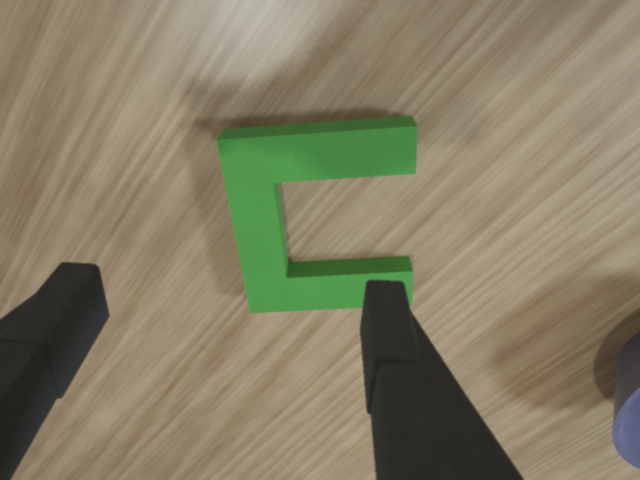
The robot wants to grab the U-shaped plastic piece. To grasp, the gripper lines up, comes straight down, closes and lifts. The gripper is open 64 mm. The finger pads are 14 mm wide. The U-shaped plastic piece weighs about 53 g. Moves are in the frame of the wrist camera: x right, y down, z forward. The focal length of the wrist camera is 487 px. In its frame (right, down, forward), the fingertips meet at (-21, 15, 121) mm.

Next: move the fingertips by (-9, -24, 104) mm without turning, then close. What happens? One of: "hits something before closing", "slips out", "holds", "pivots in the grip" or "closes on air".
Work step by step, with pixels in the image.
Open fingertips: (186, 215) and (324, 223)
Their height above the table: 6 mm
Way in: clear.
The fingers overlap it by 7 mm from their tips.
Width at the pads: 22 mm
Once gripped, the pads press on it head-on.
Weight: about 53 g
Center of mass: (308, 224), 24 mm horizontally from the middle of where it's gripped
The pads can hold that.
Answer: holds

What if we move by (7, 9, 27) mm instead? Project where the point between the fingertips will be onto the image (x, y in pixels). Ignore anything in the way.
(274, 316)

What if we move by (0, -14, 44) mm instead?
(257, 242)

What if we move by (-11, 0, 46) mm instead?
(225, 282)

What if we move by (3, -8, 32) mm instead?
(262, 259)
